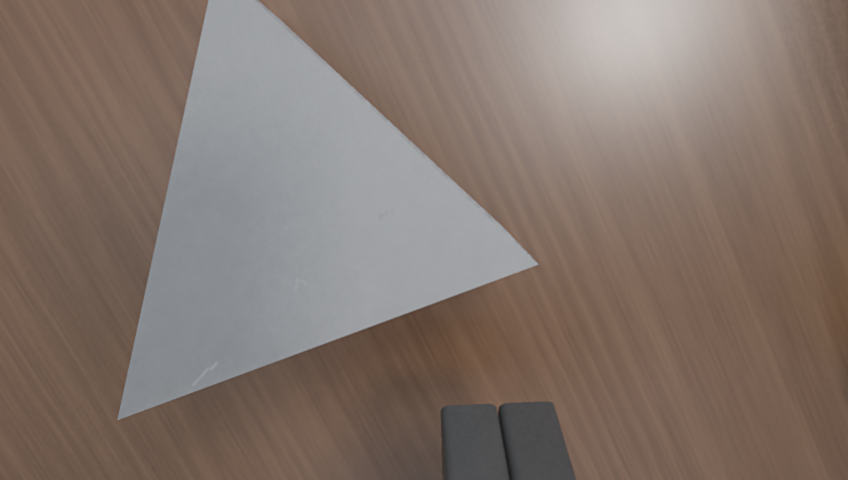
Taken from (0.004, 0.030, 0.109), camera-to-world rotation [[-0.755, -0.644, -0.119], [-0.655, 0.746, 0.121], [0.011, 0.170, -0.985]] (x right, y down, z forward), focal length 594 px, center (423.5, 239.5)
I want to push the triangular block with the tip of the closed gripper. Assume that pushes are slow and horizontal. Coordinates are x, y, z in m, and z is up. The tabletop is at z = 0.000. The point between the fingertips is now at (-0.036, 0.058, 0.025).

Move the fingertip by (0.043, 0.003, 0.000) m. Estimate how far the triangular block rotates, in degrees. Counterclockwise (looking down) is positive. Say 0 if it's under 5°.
-19
